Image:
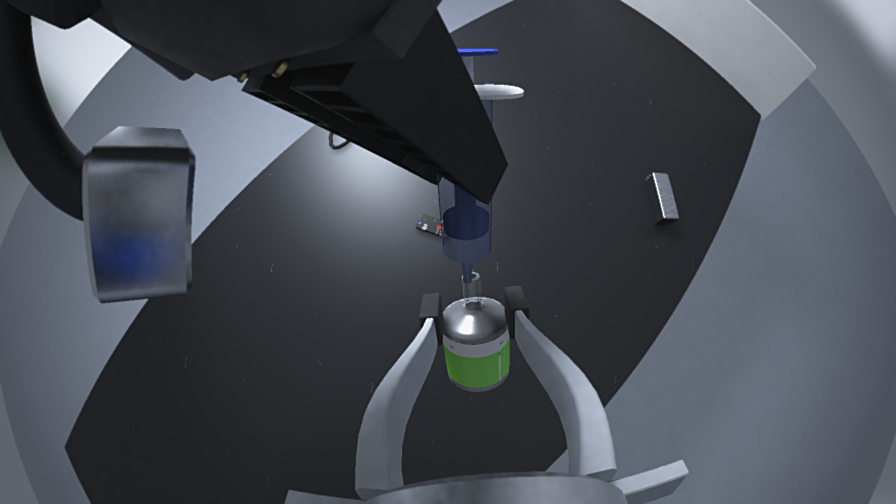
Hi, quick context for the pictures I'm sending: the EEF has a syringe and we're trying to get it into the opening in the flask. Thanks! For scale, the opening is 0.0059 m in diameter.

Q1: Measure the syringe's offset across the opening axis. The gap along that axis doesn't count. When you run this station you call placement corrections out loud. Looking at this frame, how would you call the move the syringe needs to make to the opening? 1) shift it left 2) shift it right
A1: 2
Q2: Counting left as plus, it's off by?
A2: 1.9 mm
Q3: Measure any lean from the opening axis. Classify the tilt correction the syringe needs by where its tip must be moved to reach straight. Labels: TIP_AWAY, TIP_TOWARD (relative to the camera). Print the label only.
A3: TIP_TOWARD
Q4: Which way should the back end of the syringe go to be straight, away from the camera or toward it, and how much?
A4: Away from the camera, 11 degrees.
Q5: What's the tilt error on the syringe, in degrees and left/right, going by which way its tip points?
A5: 3° left
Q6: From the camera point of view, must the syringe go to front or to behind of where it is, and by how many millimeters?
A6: To behind, 5.1 mm
